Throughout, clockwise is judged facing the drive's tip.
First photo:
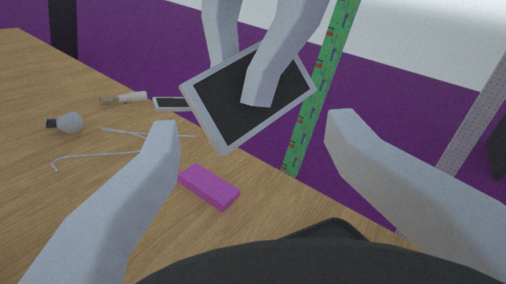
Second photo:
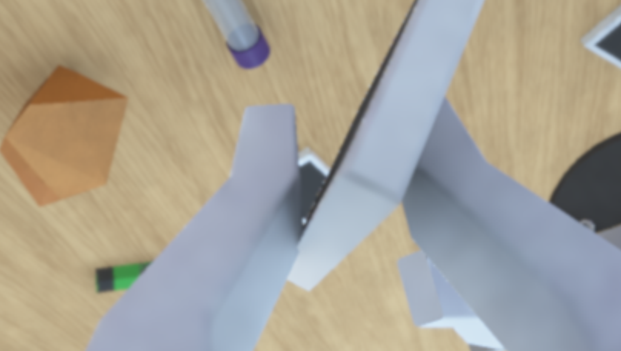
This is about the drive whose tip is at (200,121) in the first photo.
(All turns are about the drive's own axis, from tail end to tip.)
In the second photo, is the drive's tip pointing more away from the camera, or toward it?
away
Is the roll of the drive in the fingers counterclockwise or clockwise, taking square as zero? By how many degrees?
29.0° counterclockwise
